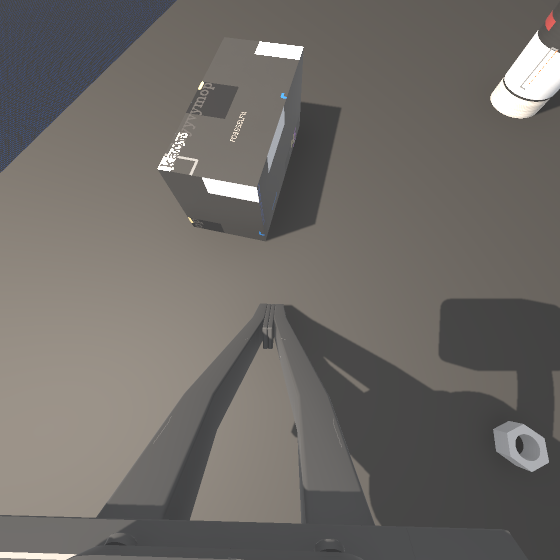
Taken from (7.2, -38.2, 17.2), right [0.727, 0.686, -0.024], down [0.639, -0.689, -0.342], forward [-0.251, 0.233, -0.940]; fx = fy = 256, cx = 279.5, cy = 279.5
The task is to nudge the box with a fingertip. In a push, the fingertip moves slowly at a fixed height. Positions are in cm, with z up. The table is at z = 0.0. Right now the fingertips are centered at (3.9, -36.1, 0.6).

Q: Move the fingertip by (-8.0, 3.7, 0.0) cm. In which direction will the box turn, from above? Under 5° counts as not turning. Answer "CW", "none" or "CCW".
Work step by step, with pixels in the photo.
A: The push goes from (271, 312) to (230, 208).
In the photo, it goes mostly up.
The center of mass is at (245, 142). Projected to the push's height, it's at (249, 166).
The push's line passes left of the center of mass.
Pushing up, left of the center of mass, turns it clockwise.
Answer: CW
